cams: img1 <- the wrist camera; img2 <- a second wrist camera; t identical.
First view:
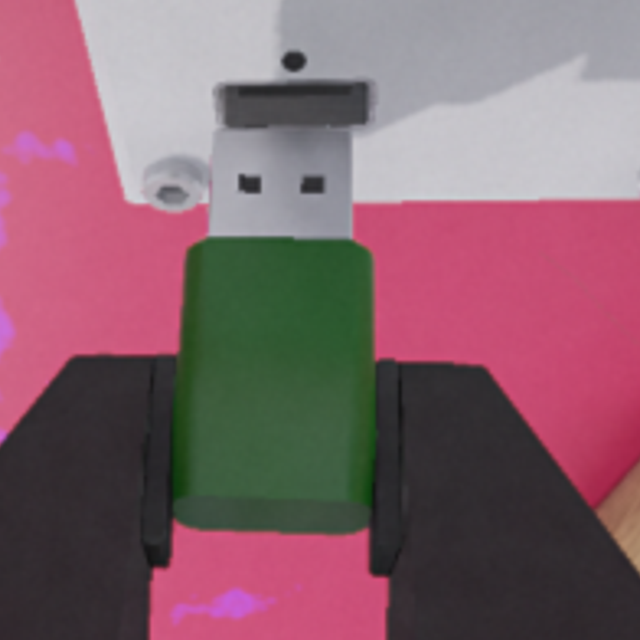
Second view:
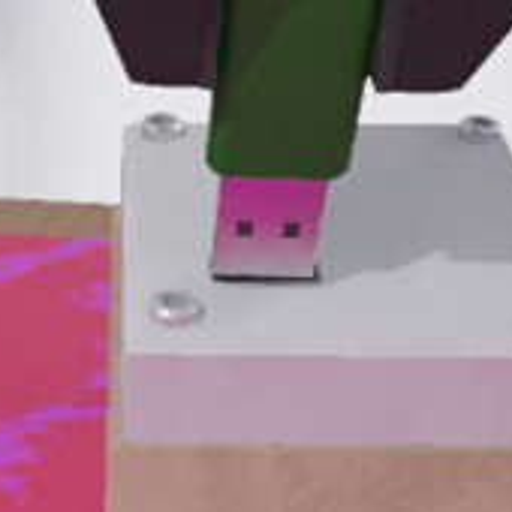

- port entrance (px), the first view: [294, 105]
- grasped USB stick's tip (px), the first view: [282, 146]
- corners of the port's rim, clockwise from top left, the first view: [218, 85], [371, 81], [368, 124], [222, 127]
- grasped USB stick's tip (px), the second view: [260, 266]
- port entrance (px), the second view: [264, 269]
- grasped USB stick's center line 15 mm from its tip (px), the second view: [279, 132]
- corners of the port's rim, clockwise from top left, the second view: [211, 258], [314, 258], [319, 282], [213, 281]
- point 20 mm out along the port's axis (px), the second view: [291, 90]
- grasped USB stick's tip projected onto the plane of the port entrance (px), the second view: [257, 282]
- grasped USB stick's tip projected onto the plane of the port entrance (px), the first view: [282, 127]

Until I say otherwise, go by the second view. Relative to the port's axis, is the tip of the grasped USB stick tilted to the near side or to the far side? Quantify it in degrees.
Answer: 0°

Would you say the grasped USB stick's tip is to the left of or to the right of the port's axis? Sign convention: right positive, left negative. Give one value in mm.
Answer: -0.6

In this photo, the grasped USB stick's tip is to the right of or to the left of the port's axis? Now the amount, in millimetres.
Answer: 0.6 mm left

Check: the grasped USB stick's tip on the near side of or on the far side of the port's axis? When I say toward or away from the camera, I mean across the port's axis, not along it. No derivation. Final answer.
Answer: near side
